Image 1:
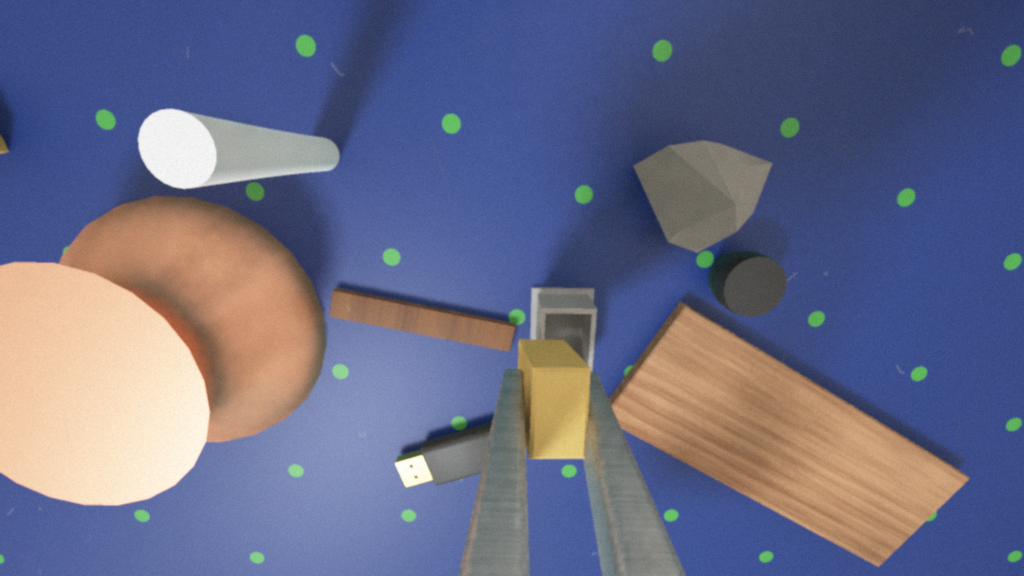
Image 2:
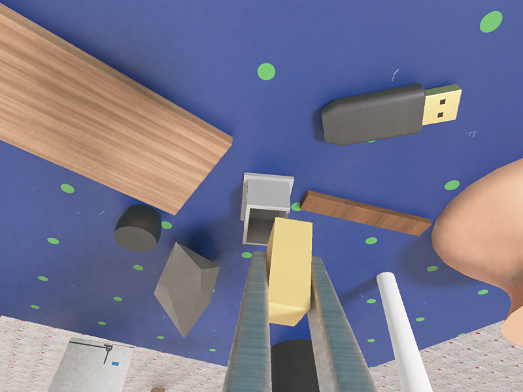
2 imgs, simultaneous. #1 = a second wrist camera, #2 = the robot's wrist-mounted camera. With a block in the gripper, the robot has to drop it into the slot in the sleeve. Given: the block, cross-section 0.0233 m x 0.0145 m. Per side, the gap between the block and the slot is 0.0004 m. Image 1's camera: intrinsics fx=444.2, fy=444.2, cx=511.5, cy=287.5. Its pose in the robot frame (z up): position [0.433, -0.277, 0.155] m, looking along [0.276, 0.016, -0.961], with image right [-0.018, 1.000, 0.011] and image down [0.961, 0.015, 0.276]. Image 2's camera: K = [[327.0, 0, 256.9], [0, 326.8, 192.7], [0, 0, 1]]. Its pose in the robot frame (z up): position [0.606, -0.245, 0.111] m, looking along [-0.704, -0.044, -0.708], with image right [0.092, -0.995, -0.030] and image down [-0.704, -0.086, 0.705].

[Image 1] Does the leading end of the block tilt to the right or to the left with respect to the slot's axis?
Left
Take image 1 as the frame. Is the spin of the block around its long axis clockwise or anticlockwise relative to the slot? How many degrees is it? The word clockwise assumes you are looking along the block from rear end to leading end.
Clockwise, 1°
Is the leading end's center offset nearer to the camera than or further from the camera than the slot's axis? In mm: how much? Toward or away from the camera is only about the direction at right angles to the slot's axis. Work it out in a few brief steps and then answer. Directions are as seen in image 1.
Image 1: leading end at (539, 374), slot at (566, 347)
Image 2: leading end at (288, 231), slot at (264, 227)
Let g be the gap along the axis, d the offset away from image 1's camera, and s the offset to the right in image 1
s ≈ -10.7 mm
In image 1 it looks 5.6 mm out along the axis: 0.42 g + 0.9 d + 0.08 s = 5.6
In image 2 it looks 1.5 mm out along the axis: 0.78 g - 0.62 d + 0.1 s = 1.5
Solving: g = 6.6 mm, d = 4.1 mm
Answer: Further, 4.1 mm
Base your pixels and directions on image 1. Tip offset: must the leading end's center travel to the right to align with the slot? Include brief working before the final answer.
Leading end at (539, 374), slot at (566, 347)
Gap along the axis ≈ 6.5 mm
Pushed straight in, it lands at (538, 365)
Its miss has a component of 32.0 px to the left
Scale that way ≈ 2.98 px/mm
Offset = 32.0 / 2.98 = 10.7 mm
Answer: Yes
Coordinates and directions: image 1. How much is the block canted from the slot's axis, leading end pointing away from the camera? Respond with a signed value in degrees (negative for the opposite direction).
9
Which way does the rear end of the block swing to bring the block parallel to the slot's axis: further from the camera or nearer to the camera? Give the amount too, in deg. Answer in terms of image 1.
Further, 9°
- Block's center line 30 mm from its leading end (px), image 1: (556, 408)
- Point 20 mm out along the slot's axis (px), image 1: (575, 375)
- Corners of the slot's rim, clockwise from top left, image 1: (545, 313), (592, 314), (587, 380), (542, 380)
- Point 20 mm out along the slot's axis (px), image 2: (264, 266)
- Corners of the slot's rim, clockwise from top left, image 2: (249, 208), (286, 211), (278, 245), (246, 242)
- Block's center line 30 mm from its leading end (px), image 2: (283, 303)
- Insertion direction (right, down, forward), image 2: [0.03, -0.71, 0.71]
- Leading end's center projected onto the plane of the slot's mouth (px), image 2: (288, 219)
